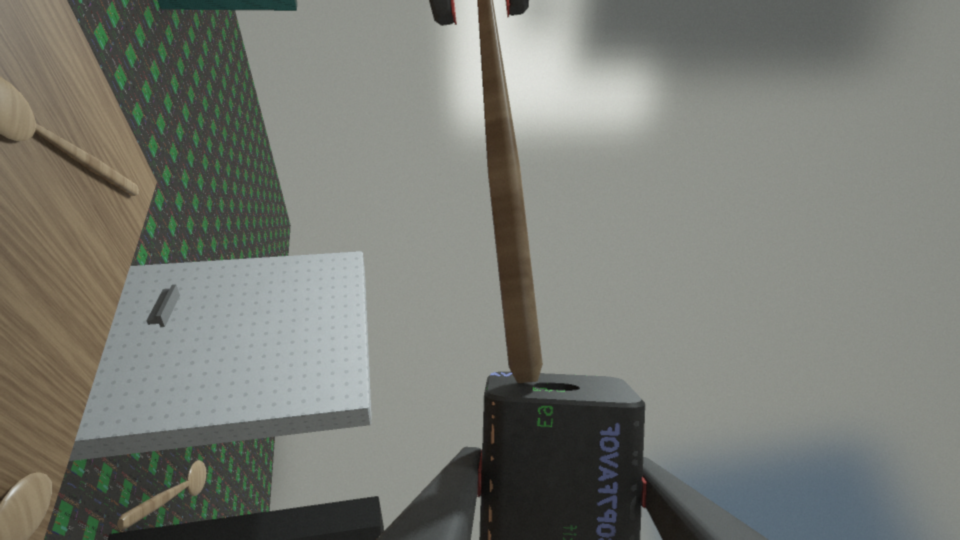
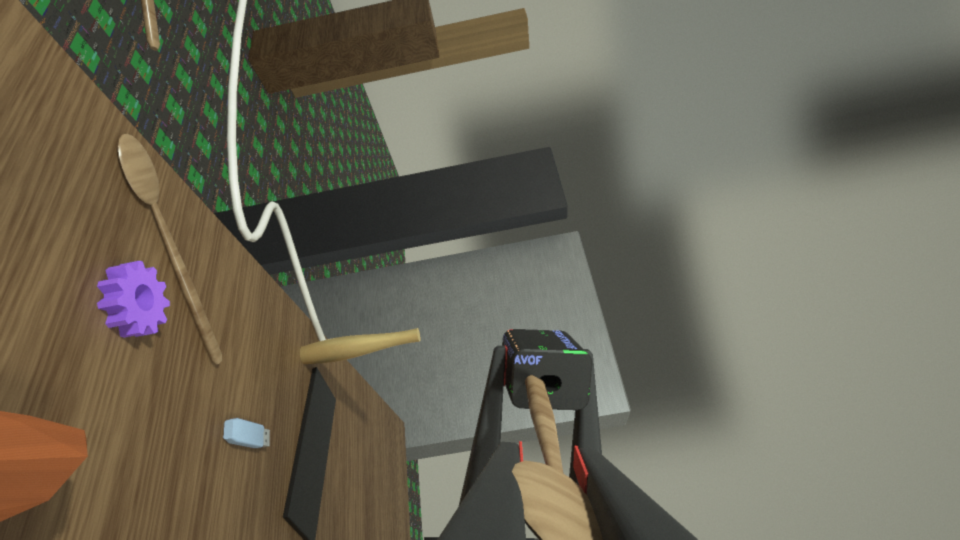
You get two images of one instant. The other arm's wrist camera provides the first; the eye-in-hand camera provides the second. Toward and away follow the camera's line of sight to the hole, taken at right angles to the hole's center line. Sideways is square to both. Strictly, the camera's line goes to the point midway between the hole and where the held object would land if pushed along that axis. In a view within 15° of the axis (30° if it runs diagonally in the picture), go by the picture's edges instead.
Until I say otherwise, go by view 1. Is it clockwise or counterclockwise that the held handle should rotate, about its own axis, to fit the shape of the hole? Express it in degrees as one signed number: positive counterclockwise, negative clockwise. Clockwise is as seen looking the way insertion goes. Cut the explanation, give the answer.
26
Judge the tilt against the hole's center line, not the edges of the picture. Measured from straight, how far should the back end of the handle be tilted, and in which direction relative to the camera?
7°, toward the camera
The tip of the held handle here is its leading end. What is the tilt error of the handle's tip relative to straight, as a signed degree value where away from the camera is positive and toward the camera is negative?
-7°
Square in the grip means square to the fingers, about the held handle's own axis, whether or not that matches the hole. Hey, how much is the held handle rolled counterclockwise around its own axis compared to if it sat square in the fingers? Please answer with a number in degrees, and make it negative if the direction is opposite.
-26
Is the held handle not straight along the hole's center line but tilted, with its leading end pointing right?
yes
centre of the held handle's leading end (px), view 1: (527, 381)
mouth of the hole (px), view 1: (556, 386)
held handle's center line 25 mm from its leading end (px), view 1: (516, 283)
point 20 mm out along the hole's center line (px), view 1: (559, 306)
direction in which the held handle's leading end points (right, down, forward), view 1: [0.10, 0.99, -0.12]
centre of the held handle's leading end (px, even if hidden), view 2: (534, 381)
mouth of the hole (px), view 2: (549, 383)
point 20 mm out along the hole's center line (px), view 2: (559, 399)
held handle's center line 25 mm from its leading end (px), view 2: (537, 394)
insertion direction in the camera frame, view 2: [-0.06, -0.12, 0.99]
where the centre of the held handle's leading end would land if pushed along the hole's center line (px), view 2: (534, 381)
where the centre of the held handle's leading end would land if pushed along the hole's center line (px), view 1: (527, 384)
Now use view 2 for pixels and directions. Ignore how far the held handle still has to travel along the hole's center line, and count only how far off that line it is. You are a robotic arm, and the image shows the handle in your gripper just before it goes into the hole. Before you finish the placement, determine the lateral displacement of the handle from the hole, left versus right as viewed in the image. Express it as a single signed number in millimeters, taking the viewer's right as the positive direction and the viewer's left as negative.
-5.8 mm
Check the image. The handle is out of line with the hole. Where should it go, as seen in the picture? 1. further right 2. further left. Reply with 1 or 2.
1
